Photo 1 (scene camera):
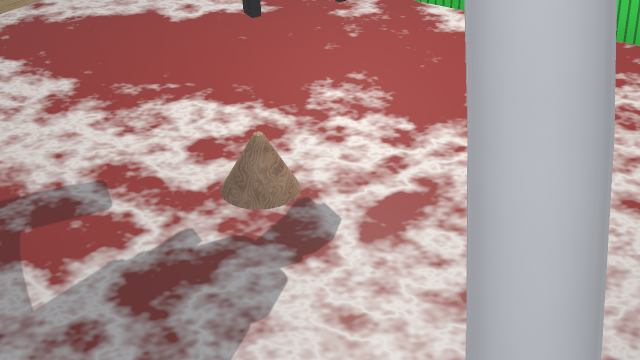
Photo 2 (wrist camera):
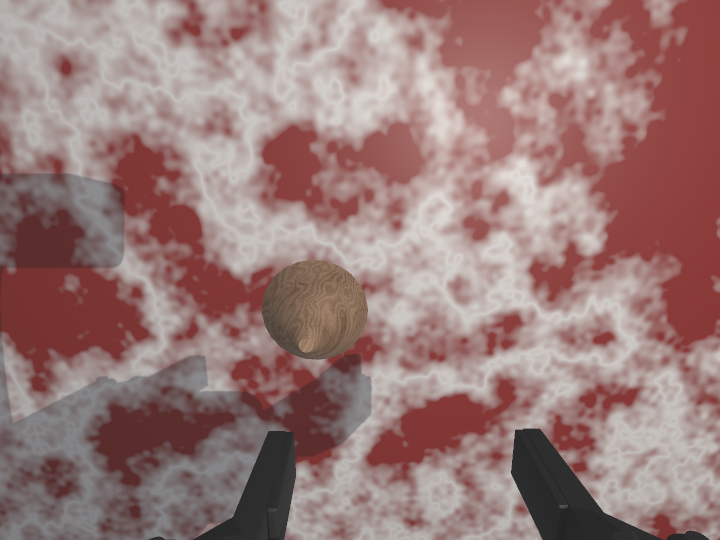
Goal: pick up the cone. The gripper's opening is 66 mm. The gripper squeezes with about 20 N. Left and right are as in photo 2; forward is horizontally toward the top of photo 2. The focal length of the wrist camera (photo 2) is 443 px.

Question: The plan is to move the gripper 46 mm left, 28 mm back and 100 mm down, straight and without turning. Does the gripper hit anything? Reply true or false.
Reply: false

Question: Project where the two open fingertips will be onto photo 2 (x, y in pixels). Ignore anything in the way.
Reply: (237, 375) and (360, 374)

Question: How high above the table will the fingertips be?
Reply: 47 mm
